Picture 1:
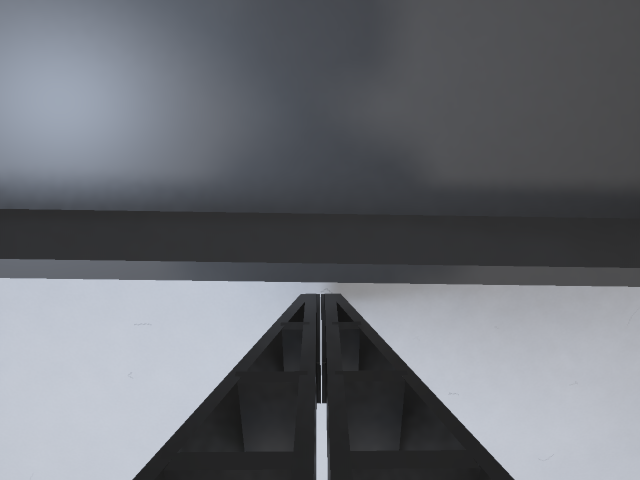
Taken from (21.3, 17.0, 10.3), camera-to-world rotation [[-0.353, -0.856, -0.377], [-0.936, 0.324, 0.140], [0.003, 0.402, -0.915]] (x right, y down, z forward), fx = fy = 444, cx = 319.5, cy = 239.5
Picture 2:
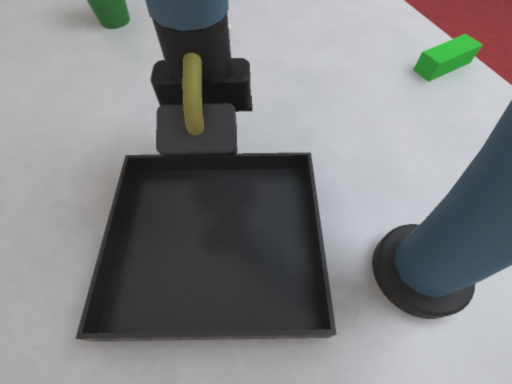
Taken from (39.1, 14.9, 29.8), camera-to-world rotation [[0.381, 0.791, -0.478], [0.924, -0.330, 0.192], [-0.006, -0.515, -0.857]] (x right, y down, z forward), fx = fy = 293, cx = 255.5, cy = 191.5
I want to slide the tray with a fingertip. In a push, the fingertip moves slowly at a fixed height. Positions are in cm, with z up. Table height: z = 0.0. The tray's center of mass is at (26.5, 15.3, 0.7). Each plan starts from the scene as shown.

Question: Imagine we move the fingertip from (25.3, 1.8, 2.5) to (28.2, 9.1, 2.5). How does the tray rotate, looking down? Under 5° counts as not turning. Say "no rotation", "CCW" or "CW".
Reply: CCW

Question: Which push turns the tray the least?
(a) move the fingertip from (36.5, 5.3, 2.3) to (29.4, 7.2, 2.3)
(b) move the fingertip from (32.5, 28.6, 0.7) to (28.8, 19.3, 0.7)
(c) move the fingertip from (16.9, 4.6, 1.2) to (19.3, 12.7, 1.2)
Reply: (b)

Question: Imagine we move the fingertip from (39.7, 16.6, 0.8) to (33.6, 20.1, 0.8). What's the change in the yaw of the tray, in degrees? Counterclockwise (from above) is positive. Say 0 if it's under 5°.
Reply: 16

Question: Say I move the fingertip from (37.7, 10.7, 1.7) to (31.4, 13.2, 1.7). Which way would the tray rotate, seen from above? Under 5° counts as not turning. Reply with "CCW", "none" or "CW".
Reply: none

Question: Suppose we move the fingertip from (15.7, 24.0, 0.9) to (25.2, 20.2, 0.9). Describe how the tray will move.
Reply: It slides, and turns clockwise by about 10° (seen from above).

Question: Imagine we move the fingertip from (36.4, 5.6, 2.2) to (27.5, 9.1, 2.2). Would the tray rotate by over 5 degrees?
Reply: Yes.

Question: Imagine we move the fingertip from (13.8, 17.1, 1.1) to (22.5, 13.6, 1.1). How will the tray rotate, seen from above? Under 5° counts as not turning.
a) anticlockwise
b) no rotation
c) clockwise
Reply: a

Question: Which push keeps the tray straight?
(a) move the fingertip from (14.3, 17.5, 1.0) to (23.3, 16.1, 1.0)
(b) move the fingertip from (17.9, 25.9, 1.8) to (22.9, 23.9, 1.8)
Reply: (a)
